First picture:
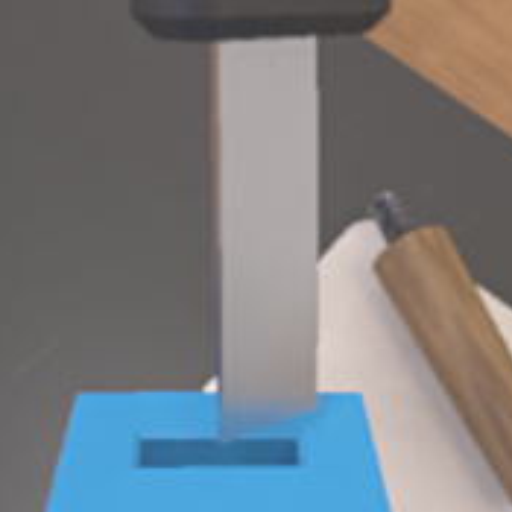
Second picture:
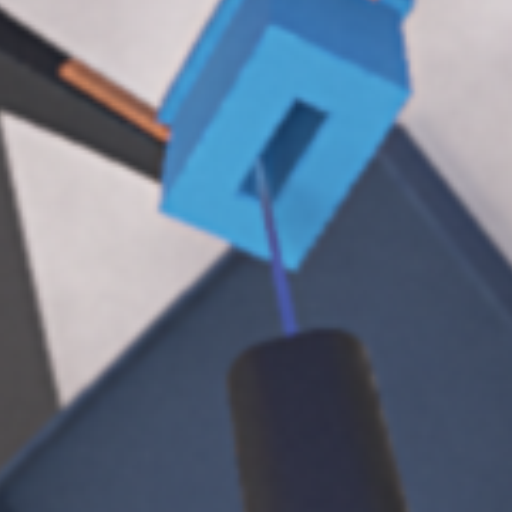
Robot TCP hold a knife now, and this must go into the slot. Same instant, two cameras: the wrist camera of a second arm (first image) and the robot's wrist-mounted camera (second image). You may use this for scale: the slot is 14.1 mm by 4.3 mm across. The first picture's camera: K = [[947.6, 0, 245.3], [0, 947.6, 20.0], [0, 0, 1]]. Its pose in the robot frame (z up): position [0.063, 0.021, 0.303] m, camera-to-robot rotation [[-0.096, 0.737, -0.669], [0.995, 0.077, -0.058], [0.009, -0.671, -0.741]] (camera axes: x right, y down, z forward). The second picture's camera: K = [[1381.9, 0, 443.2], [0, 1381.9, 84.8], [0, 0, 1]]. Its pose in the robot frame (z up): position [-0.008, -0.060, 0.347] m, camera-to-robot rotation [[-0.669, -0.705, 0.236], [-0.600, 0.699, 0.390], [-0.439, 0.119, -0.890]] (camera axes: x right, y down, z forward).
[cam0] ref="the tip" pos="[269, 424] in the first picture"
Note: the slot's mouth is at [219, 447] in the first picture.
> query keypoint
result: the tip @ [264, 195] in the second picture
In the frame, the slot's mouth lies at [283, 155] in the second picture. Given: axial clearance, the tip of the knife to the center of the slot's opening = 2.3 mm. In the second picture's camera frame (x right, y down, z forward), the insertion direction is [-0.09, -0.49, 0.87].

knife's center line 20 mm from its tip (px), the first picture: [267, 197]
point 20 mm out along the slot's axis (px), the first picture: [220, 233]
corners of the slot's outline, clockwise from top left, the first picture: [141, 433], [297, 432], [300, 462], [137, 463]
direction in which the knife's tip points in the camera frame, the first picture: [0.01, 1.00, 0.03]
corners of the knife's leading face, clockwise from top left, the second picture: [254, 157], [259, 156], [274, 231], [269, 232]
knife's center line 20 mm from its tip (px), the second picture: [287, 311]
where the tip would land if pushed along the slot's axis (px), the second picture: [264, 184]
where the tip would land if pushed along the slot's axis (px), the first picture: [269, 447]
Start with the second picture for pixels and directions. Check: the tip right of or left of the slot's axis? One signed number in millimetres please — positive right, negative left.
-2
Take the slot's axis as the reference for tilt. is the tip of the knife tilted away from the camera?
no
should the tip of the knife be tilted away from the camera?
yes
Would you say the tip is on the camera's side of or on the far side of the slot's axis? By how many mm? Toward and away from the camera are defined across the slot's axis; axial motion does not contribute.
4 mm to the far side
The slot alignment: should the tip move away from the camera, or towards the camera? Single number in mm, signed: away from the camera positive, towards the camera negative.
-4
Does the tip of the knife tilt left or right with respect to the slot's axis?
left
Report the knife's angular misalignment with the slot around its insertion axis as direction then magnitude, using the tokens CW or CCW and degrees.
CCW 37
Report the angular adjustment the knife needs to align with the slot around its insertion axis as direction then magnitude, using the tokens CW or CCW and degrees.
CW 37
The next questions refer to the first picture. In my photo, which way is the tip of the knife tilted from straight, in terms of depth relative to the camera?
Toward the camera
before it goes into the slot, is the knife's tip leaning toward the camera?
yes
